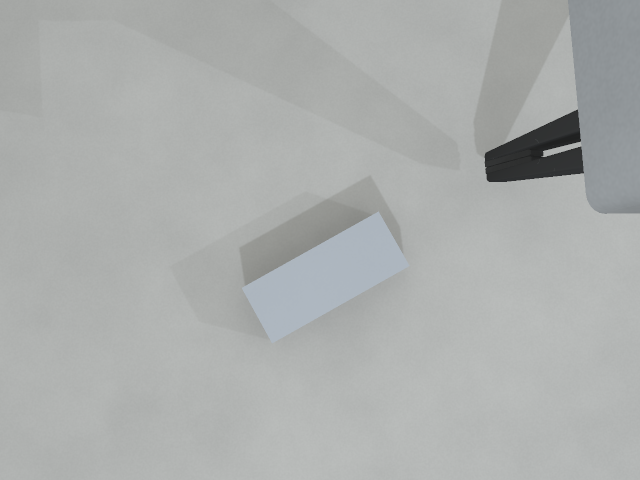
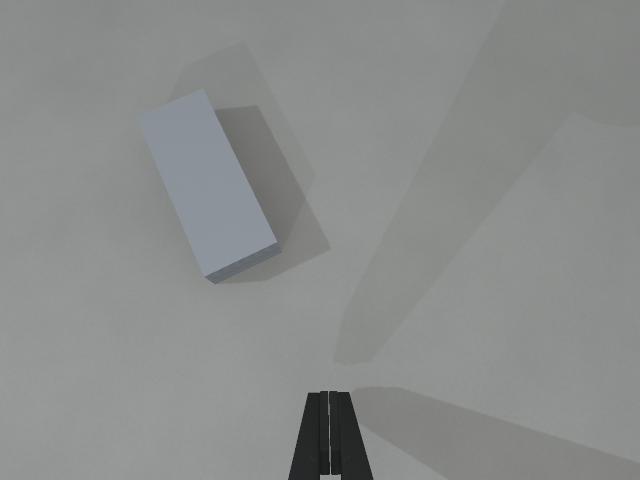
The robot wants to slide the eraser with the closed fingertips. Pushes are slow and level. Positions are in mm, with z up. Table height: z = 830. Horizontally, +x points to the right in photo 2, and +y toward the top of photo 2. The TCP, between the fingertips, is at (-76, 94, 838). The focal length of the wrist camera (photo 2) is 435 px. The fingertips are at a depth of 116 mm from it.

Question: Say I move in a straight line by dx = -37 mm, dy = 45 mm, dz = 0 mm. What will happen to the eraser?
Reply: It slides, and turns clockwise by about 15° (seen from above).

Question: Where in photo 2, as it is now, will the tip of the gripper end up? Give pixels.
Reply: (203, 240)

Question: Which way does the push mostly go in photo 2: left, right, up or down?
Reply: up

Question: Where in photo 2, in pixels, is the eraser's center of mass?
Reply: (208, 184)

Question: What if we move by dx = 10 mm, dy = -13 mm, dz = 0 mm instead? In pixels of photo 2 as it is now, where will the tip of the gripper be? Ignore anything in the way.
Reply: (367, 455)
